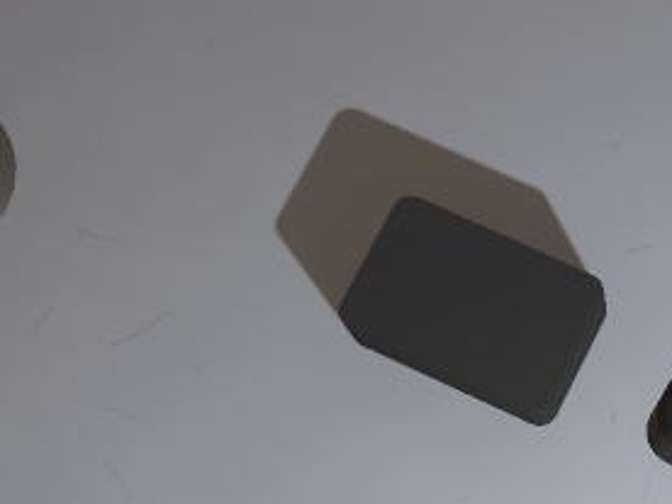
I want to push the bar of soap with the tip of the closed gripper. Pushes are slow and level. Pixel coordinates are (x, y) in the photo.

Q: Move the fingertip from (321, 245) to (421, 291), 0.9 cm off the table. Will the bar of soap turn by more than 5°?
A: No
